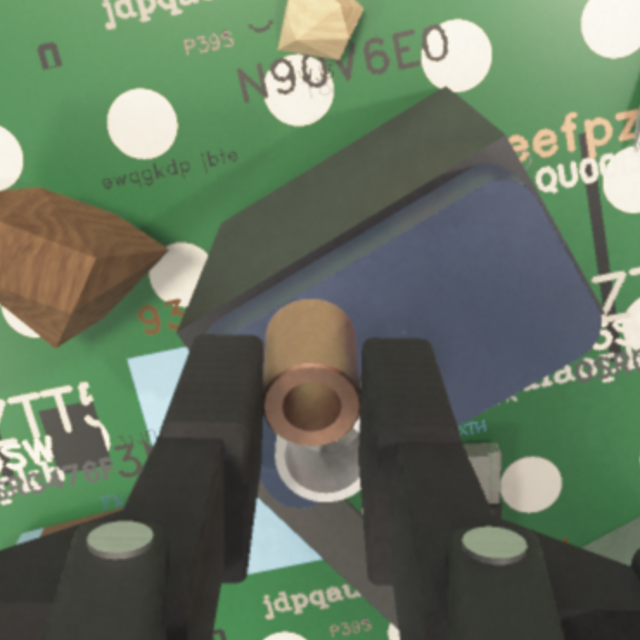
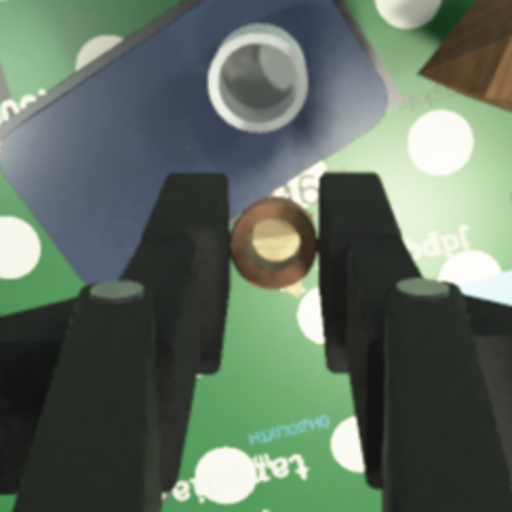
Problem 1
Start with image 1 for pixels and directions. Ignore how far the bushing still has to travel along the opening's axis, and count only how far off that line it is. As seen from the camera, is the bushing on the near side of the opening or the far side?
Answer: near

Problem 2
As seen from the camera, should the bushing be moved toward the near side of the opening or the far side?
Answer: far

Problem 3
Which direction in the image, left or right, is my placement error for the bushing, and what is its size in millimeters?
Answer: Left, 2 mm

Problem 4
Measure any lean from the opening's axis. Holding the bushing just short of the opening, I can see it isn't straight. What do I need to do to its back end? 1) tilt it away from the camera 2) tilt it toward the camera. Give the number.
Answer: 2

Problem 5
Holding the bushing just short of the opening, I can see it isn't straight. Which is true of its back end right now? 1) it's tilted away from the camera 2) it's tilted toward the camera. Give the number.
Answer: 1
